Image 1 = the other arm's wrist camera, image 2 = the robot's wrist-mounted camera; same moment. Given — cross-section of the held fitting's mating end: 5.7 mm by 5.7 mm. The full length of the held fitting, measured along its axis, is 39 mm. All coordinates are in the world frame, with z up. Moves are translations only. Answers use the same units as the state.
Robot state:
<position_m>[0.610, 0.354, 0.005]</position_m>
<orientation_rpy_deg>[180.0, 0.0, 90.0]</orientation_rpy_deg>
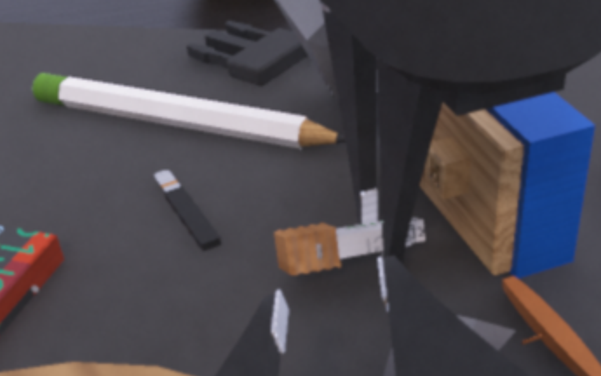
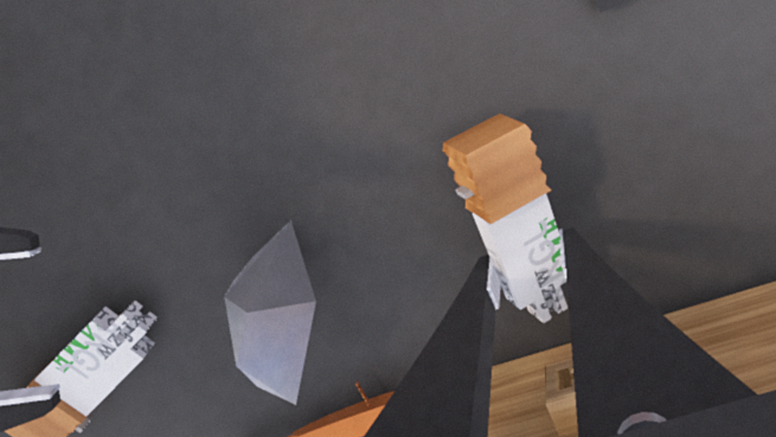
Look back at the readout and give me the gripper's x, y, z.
[0.610, 0.354, 0.005]
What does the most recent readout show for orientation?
[180.0, 0.0, 90.0]
